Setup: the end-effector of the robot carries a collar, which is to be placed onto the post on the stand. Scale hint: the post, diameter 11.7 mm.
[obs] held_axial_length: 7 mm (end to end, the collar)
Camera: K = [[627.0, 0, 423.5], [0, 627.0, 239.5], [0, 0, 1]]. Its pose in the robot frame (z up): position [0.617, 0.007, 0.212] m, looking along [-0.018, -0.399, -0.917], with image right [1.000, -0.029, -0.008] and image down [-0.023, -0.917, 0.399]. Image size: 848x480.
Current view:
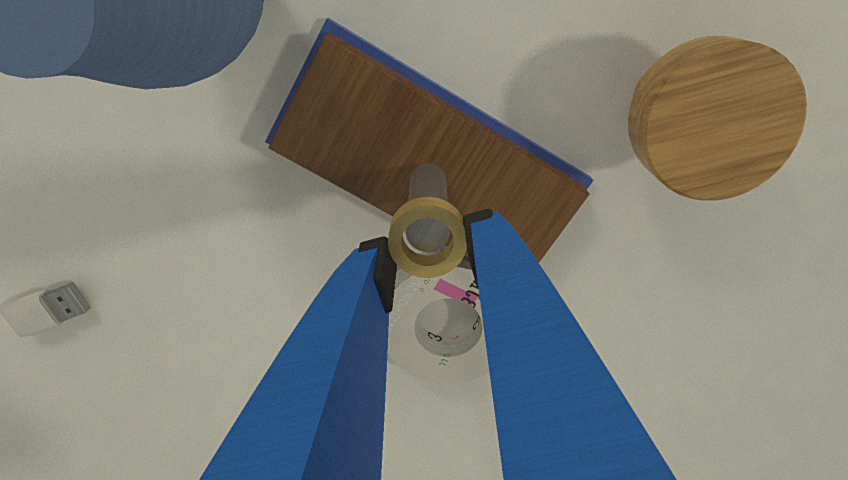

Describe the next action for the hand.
It's lined up and straight, so push it straight on.
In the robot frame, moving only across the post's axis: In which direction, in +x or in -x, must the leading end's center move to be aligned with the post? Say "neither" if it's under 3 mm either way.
neither
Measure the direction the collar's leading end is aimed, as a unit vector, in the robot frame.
[0.00, 0.00, -1.00]
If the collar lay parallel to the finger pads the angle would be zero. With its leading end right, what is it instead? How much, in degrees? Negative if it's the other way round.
0
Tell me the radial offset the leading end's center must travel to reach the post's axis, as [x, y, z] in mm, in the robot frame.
[0.0, 0.1, 0.0]
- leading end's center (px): [427, 232]
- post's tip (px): [427, 231]
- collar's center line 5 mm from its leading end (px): [427, 240]
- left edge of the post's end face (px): [405, 231]
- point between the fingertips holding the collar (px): [429, 241]
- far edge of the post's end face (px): [427, 252]
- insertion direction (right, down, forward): [0.01, -0.40, 0.92]
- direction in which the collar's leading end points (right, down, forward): [0.01, -0.40, 0.92]
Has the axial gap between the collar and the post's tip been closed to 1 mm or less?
yes
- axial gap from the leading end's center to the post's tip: 0.1 mm
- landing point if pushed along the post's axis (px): [427, 232]
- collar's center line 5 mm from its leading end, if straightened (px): [427, 240]
